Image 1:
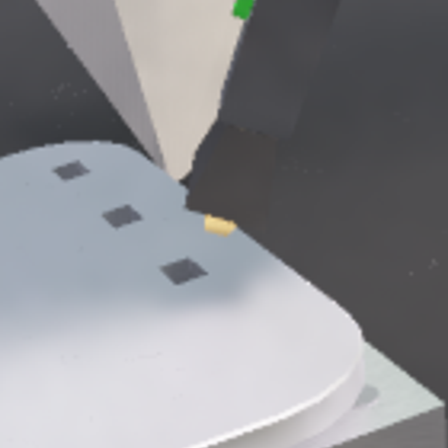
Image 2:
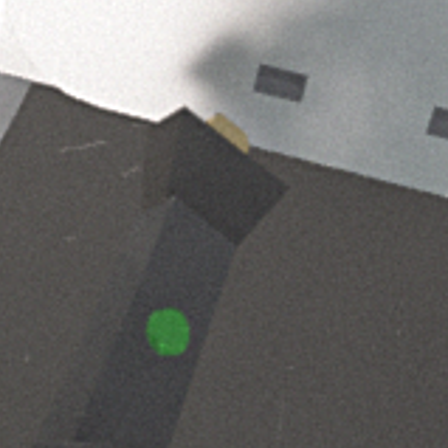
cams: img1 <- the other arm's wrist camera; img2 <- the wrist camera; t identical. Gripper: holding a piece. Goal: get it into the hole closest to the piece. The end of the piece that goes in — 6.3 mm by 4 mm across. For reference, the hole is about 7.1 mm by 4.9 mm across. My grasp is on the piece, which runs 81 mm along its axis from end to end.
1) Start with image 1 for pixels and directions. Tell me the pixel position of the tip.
(217, 225)
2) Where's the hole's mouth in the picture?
(182, 270)
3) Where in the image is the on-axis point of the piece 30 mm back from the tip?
(292, 5)
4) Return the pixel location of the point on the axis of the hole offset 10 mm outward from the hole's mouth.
(171, 204)
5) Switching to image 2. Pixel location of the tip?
(227, 125)
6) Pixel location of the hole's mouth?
(280, 83)
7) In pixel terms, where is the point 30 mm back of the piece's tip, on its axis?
(140, 344)
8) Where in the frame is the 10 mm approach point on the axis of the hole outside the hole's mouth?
(282, 126)
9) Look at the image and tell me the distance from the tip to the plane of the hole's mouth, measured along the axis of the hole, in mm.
8.0 mm
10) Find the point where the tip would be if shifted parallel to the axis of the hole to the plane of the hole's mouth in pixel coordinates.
(229, 91)
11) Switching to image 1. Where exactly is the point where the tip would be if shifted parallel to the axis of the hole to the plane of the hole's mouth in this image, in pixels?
(224, 280)
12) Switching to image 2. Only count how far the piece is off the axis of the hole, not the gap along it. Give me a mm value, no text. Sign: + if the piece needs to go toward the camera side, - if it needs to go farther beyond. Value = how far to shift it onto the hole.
2.1
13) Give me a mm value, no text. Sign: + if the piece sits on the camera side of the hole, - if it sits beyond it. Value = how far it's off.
-2.1
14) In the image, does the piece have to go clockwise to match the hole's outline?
No.
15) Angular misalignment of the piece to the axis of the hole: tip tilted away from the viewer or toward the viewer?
toward
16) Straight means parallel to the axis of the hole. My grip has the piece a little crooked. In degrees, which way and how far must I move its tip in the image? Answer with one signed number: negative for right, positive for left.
17°
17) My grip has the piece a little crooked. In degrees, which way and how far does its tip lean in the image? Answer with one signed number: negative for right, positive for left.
-17°
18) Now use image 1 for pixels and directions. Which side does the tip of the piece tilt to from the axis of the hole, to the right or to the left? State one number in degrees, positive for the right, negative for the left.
-25
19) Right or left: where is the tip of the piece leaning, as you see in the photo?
left
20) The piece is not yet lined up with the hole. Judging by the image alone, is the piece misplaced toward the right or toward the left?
Toward the right
